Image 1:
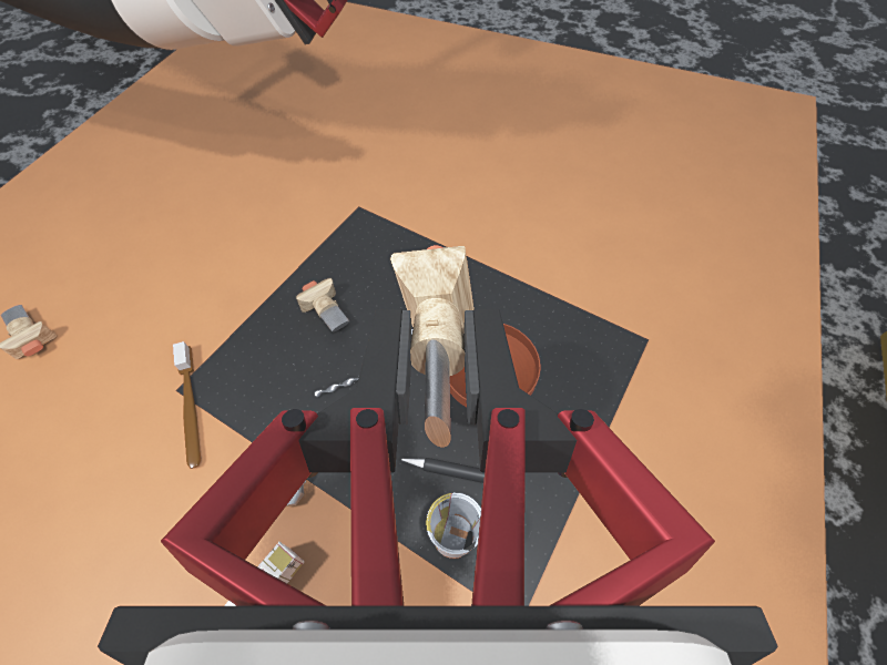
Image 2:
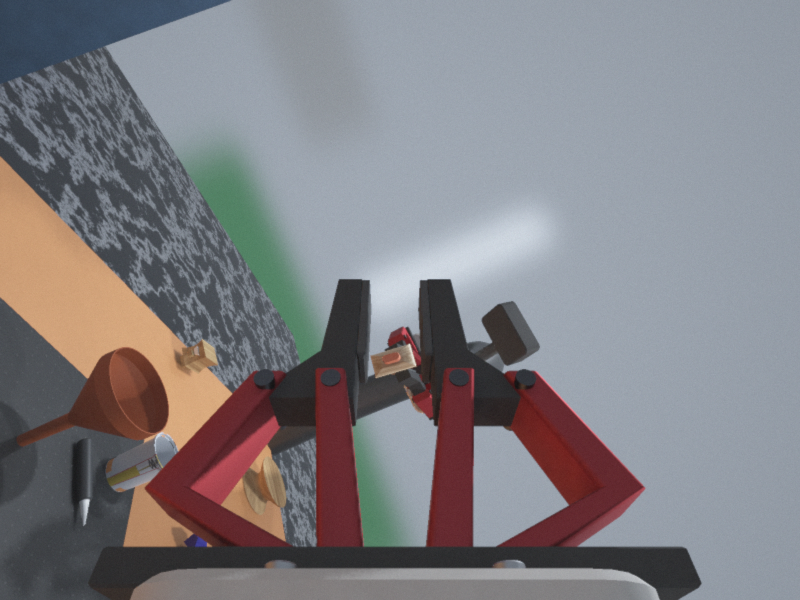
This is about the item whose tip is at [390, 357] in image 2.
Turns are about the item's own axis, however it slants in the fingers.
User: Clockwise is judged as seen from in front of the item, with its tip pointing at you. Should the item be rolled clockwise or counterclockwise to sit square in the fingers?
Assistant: Counterclockwise
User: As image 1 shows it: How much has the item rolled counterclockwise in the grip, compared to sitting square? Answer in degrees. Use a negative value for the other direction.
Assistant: 9
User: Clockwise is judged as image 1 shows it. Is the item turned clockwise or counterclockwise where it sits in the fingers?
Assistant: Counterclockwise
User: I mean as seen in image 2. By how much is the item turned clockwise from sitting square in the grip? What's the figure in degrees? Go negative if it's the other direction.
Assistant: 9
